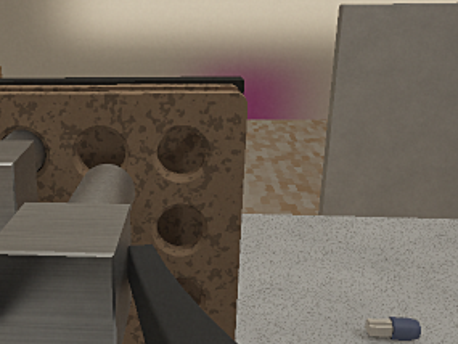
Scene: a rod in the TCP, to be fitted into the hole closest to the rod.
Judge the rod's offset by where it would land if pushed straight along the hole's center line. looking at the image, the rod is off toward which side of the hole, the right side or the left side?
the right side

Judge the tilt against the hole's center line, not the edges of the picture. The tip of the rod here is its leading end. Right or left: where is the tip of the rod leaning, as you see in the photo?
right

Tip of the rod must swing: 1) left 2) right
1
